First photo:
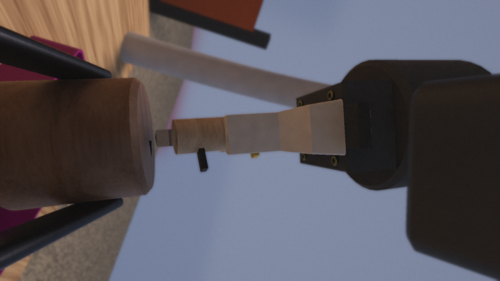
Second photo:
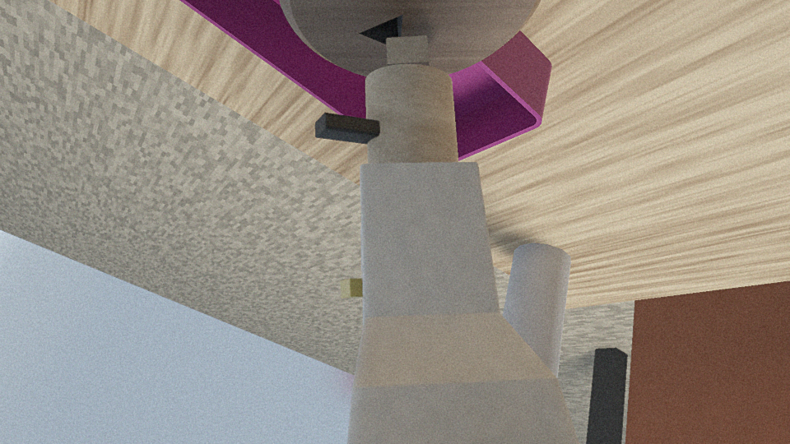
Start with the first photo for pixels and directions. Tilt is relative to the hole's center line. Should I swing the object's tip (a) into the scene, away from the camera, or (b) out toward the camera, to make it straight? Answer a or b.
a
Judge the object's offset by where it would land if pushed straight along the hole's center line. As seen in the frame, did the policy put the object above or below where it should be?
Above
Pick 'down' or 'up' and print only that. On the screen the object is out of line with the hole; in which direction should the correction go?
down
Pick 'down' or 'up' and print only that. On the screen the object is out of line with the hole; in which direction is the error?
up
